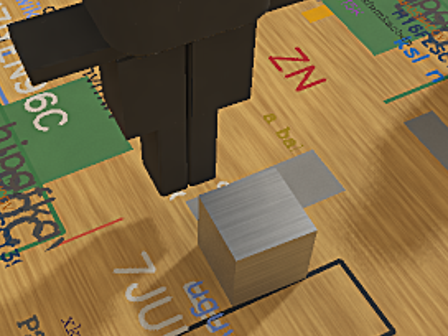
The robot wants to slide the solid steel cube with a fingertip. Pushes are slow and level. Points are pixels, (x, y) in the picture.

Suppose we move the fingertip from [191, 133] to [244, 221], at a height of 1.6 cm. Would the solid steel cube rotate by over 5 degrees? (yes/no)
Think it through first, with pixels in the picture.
In the picture, it goes mostly down.
The center of mass is at [253, 237].
The push's line passes through the center of mass.
Pushing down, through the center of mass, slides it with almost no turn.
Answer: no
